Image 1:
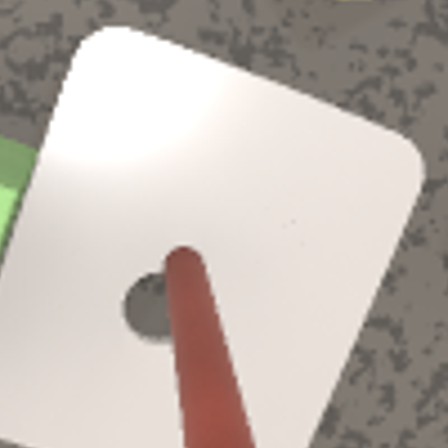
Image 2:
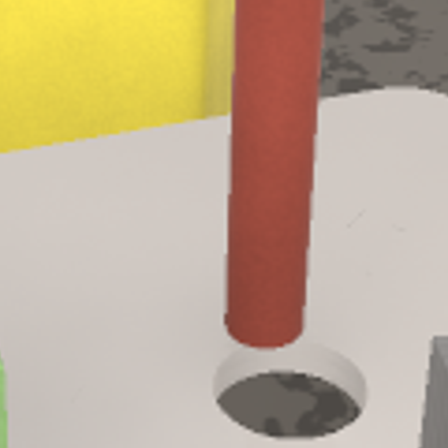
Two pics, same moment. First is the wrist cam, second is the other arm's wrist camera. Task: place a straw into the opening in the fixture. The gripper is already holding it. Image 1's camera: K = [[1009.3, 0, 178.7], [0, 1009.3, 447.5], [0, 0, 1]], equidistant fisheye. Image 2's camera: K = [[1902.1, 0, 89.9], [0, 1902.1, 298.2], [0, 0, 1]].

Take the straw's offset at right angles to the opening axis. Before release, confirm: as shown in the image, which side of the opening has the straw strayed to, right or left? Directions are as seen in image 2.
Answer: Left
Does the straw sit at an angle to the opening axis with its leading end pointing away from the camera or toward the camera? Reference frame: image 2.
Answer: Away
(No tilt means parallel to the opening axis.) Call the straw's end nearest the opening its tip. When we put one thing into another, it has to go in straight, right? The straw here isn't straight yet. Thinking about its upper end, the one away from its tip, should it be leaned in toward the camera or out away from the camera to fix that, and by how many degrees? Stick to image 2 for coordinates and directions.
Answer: Out away from the camera, 2 degrees.
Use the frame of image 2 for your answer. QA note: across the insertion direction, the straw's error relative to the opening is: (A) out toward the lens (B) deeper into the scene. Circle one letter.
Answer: B
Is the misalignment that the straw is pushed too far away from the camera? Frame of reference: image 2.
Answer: Yes
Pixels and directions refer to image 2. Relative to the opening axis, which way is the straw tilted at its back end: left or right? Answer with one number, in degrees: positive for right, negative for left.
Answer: 0
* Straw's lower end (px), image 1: [183, 266]
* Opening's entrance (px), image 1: [161, 309]
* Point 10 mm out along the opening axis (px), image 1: [164, 321]
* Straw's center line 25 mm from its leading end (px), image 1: [190, 297]
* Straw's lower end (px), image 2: [264, 323]
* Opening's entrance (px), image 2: [289, 387]
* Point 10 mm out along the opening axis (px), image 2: [295, 315]
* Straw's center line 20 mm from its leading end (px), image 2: [271, 179]
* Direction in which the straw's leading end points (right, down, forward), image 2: [0.02, 0.78, 0.63]
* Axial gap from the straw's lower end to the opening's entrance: 0.6 mm
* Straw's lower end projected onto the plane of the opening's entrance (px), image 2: [264, 327]
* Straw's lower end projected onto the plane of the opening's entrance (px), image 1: [183, 265]
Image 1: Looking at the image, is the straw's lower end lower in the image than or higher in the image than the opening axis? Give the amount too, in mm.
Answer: 9.7 mm higher
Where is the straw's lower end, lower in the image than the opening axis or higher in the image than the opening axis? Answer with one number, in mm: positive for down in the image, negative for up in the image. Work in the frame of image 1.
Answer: -9.7
